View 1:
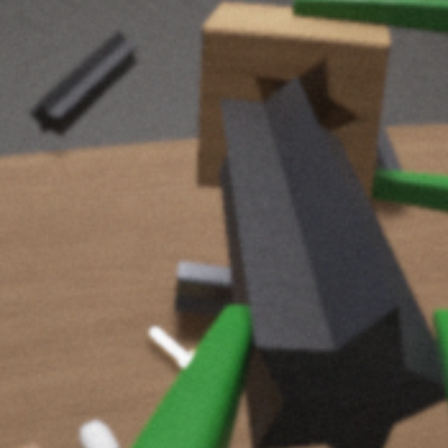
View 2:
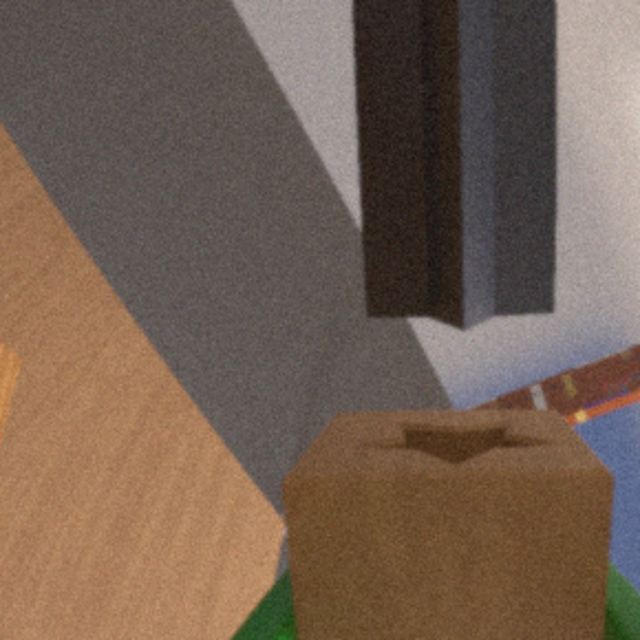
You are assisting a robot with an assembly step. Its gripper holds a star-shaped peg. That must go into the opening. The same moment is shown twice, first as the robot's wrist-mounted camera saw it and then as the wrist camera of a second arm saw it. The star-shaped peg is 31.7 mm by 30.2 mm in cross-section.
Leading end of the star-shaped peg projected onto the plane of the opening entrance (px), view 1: x=280, y=108
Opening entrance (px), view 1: x=300, y=114
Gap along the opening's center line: 22 mm
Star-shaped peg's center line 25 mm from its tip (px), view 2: x=457, y=165
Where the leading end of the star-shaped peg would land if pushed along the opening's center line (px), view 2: x=461, y=430
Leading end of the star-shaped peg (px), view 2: x=459, y=307
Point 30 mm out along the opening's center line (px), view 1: x=292, y=152
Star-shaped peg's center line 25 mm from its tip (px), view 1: x=284, y=174
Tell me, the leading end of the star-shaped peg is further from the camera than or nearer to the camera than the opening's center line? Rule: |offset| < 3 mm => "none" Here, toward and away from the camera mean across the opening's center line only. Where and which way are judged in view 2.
Further
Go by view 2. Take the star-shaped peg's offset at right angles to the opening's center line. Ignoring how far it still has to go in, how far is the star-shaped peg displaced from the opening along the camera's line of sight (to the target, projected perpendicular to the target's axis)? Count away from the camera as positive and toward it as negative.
+6 mm
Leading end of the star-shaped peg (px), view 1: x=272, y=135
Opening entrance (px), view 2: x=455, y=437
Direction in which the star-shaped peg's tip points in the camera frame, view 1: [-0.14, -0.52, 0.84]
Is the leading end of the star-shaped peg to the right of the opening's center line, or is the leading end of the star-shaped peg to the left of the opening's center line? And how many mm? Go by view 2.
1 mm right
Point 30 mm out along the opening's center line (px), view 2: x=452, y=262
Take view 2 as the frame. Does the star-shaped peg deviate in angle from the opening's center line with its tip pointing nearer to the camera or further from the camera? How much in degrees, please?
11 degrees further
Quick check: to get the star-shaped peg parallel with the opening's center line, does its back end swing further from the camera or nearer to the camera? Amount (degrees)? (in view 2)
11 degrees further
